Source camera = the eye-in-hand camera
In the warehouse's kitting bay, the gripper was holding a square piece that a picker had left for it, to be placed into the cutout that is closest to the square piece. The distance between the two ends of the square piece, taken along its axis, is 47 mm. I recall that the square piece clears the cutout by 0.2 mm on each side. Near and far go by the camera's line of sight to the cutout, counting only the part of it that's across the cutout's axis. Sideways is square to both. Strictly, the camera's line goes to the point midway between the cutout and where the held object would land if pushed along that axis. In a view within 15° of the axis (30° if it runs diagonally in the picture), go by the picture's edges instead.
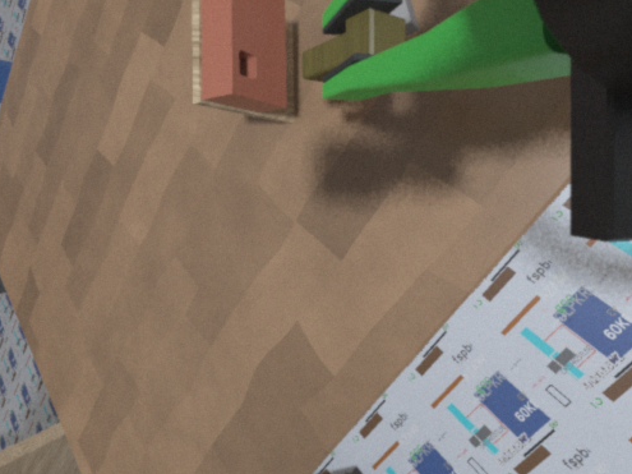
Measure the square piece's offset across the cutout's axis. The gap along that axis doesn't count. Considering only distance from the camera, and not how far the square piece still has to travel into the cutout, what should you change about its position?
Move it farther from the camera

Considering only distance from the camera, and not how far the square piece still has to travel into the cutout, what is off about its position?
It is too close to the camera

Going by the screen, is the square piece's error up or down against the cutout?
The error is down on the screen.

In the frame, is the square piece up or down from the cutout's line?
It's down from the line in the frame.

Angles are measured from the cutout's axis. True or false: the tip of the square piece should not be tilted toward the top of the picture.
False

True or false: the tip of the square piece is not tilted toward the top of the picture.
True

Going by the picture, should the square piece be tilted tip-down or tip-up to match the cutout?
tip-up

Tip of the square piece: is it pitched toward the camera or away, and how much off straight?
Away, 22°

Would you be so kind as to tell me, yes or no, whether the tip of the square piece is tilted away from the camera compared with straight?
Yes

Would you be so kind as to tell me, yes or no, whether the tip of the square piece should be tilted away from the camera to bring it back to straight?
No
